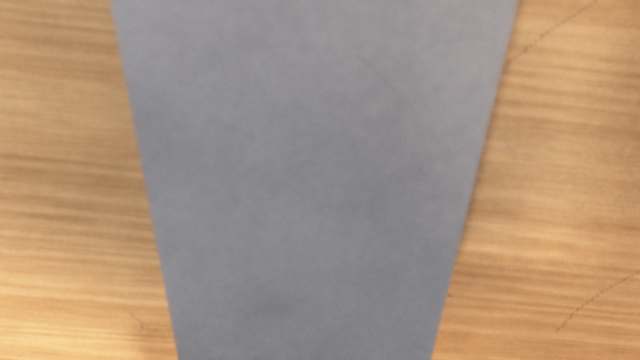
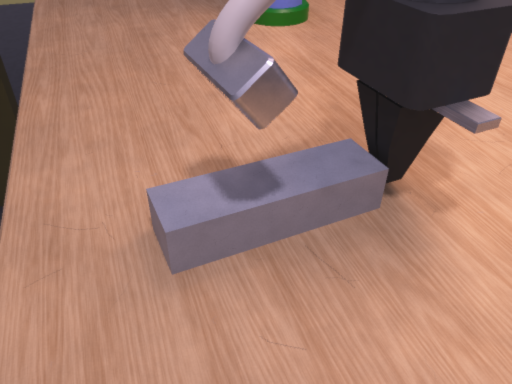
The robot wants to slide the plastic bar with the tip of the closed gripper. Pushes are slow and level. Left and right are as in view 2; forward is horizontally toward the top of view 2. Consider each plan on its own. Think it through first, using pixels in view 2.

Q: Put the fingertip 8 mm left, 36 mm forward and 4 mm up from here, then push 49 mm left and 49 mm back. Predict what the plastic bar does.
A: Center of mass: [270, 199]
Path: [363, 143] to [302, 182]
Looking along the push, its line passes 2 mm right of the center of mass.
The fingertip meets that side 70° from head-on, so it slides along it, and the force ends up left of the center of mass.
That turns it clockwise.
Answer: It slides, and turns clockwise by about 15° (seen from above).

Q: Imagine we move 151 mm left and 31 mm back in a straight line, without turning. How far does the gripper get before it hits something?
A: Path of the gripper's tip: [386, 176] to [148, 204]
Height above the table: 6 mm to 6 mm
After 7 mm, a finger hits the plastic bar at [377, 160].
Answer: About 7 mm

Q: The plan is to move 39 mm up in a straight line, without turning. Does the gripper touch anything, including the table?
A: Path of the gripper's tip: [386, 176] to [398, 124]
Height above the table: 6 mm to 45 mm
Nothing is in the way.
Answer: No

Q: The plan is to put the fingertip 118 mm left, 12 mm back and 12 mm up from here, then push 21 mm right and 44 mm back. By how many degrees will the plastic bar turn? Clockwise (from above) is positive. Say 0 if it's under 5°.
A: Center of mass: [270, 199]
Path: [204, 170] to [236, 216]
Looking along the push, its line passes 26 mm right of the center of mass.
Pushing on the right turns it counterclockwise.
Answer: -30

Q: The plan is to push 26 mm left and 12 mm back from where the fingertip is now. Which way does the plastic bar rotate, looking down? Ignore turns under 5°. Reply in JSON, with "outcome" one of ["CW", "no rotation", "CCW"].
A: Center of mass: [270, 199]
Path: [386, 176] to [350, 187]
The line of the push goes through the center of mass.
That leaves almost no lever to turn it.
Answer: {"outcome": "no rotation"}

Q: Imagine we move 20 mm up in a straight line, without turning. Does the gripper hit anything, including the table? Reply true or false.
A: Path of the gripper's tip: [386, 176] to [392, 150]
Height above the table: 6 mm to 26 mm
Nothing is in the way.
Answer: false

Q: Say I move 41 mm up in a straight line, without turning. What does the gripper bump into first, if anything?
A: Path of the gripper's tip: [386, 176] to [399, 120]
Height above the table: 6 mm to 47 mm
Nothing is in the way.
Answer: Nothing

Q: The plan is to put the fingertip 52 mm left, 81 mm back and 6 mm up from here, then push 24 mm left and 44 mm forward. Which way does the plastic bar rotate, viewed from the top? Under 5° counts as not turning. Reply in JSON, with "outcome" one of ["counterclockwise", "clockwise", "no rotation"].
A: Center of mass: [270, 199]
Path: [323, 259] to [272, 204]
The line of the push goes through the center of mass.
That leaves almost no lever to turn it.
Answer: {"outcome": "no rotation"}
